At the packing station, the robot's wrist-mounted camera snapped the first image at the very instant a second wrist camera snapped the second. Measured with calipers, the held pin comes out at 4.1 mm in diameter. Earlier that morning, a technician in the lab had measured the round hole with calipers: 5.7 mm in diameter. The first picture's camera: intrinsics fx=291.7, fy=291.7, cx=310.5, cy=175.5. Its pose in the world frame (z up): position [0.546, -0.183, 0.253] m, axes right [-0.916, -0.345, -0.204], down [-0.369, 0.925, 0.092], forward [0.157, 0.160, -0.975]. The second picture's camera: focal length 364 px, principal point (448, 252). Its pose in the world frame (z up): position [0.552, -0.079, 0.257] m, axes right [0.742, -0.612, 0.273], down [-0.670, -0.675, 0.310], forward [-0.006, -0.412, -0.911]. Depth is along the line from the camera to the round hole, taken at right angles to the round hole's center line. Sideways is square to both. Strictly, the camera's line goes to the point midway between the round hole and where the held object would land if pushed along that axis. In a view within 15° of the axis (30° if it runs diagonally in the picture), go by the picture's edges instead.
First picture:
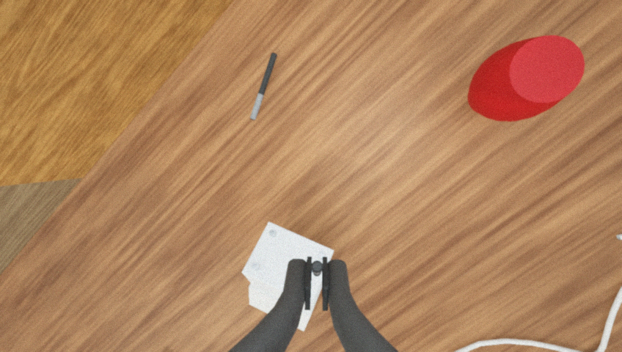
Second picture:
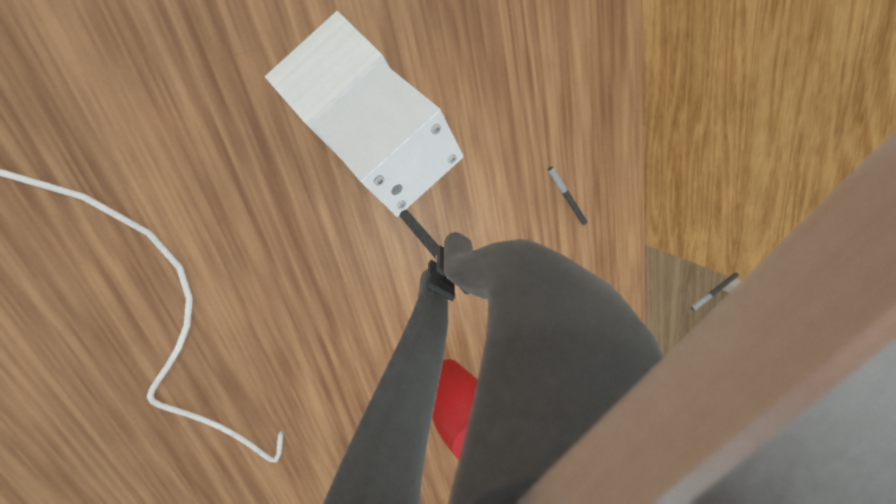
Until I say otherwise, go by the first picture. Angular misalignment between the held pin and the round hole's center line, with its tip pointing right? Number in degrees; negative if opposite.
4
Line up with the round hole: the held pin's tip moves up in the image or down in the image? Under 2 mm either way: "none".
Up
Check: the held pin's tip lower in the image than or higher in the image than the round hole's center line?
Lower
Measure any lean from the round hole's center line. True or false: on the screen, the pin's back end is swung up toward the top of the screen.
False
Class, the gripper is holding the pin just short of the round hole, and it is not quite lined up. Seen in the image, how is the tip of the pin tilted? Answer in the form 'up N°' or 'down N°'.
up 8°
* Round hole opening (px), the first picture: (310, 267)
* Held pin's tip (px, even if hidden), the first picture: (316, 272)
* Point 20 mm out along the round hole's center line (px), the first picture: (312, 259)
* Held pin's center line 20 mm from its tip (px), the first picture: (316, 270)
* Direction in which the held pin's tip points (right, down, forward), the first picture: [0.02, 0.35, 0.94]
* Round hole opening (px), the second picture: (397, 189)
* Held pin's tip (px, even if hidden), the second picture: (403, 213)
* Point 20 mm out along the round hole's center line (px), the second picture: (423, 218)
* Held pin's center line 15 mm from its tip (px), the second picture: (421, 234)
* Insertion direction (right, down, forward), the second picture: [-0.59, -0.65, 0.48]
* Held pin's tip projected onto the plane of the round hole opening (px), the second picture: (385, 192)
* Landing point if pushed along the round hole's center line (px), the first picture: (315, 277)
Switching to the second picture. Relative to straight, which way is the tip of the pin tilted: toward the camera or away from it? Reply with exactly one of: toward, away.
away
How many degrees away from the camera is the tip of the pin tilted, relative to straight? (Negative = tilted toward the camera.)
9°
